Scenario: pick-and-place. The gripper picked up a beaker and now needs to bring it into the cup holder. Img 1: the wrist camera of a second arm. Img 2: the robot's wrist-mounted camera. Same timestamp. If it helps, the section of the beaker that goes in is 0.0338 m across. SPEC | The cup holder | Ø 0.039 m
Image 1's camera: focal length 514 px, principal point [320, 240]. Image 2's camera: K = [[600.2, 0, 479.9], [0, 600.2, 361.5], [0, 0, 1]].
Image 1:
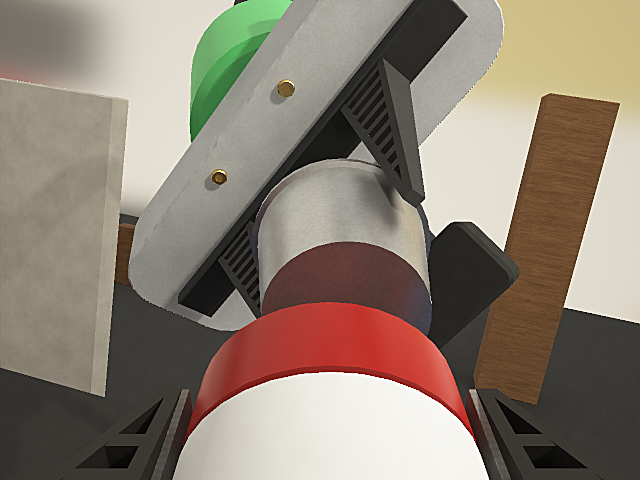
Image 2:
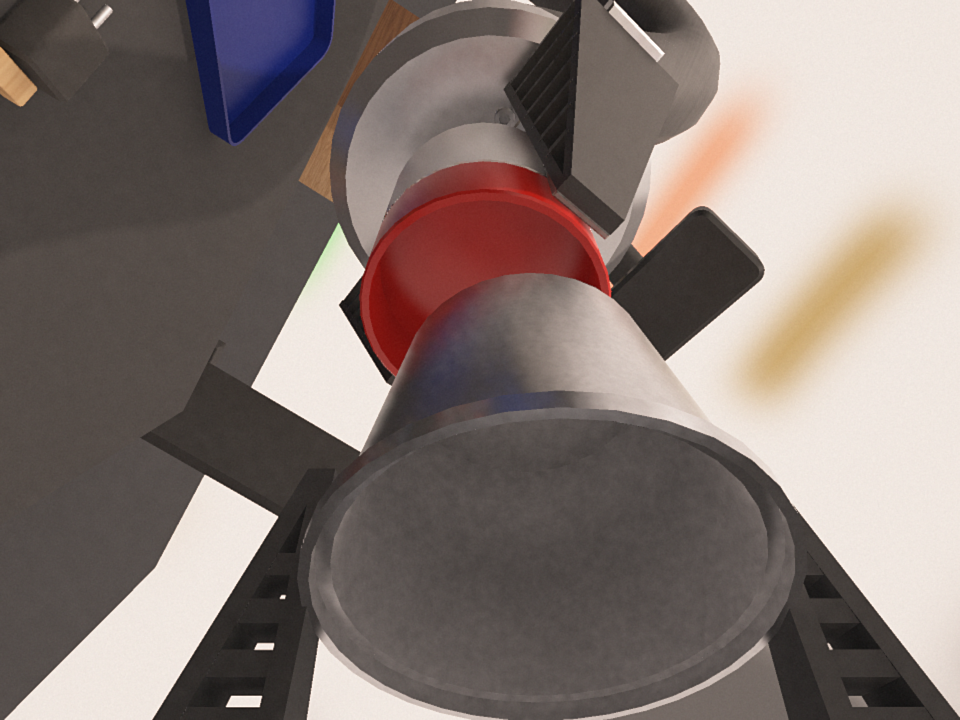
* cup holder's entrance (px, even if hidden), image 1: [328, 408]
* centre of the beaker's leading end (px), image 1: [346, 318]
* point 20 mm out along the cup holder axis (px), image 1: [326, 336]
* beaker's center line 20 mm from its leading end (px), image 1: [342, 270]
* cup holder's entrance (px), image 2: [485, 313]
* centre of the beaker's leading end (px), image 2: [526, 383]
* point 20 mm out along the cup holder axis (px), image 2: [486, 384]
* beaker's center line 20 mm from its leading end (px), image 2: [536, 489]
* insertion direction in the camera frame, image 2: [0.00, -0.56, 0.83]
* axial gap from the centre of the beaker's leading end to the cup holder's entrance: 20 mm
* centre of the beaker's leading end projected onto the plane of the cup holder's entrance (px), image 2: [518, 311]
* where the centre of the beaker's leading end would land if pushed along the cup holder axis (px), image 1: [352, 390]
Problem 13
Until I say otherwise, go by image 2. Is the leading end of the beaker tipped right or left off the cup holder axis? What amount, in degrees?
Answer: 0 degrees
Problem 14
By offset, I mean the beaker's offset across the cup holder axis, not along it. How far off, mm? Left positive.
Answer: -6 mm
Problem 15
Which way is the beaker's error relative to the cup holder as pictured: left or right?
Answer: Right
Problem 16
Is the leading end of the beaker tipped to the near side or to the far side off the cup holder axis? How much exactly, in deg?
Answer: 0 degrees
